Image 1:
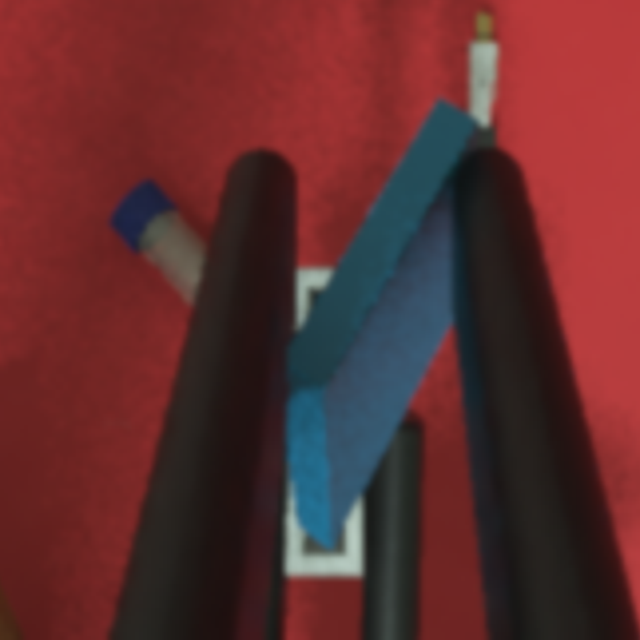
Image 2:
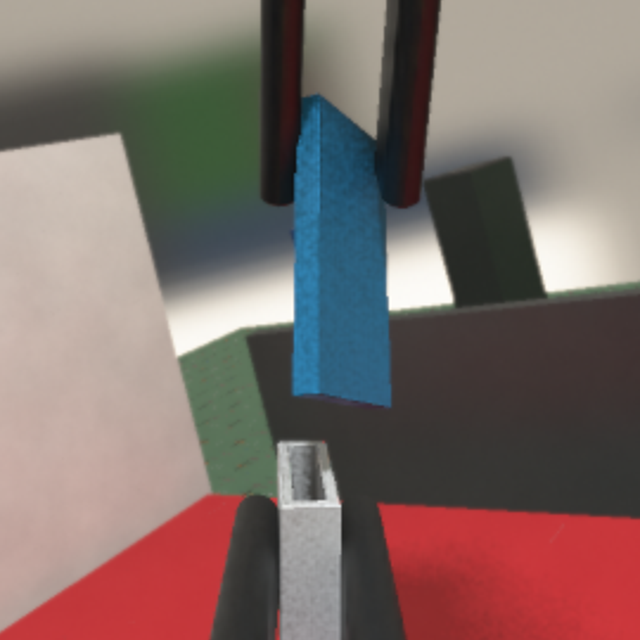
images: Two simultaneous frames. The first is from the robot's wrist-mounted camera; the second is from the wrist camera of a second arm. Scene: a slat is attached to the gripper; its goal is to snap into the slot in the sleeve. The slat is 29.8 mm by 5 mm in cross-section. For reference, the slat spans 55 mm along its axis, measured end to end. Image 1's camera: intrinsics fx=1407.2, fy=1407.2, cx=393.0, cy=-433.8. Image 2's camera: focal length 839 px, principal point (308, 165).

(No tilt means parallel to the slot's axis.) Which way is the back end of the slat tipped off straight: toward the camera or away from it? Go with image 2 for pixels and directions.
The back end is tipped away from the camera.
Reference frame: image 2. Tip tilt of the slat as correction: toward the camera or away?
As correction, the tip should be tilted 19° away from the camera.
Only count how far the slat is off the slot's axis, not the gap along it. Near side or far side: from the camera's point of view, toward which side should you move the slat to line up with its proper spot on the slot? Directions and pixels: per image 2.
Near side
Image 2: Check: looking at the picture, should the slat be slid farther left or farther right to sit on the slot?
Farther left
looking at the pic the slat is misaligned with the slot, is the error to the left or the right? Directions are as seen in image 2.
to the right
